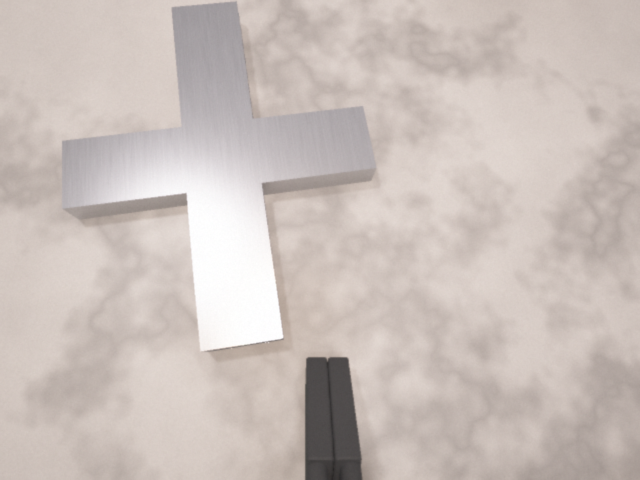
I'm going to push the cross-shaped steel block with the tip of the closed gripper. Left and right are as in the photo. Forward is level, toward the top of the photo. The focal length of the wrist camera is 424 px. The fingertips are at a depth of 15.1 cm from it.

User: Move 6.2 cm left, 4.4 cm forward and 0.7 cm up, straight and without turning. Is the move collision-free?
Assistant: No.

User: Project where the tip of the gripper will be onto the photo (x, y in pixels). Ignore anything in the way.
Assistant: (154, 249)

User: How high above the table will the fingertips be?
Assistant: 1.4 cm

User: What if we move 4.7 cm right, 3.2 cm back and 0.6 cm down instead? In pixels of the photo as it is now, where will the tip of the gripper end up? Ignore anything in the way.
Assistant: (458, 473)

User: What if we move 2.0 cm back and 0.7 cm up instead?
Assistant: (327, 442)

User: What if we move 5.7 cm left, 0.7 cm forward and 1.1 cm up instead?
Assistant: (154, 355)

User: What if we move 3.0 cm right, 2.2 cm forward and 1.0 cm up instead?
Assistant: (412, 312)

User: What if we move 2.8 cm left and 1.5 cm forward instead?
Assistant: (249, 333)
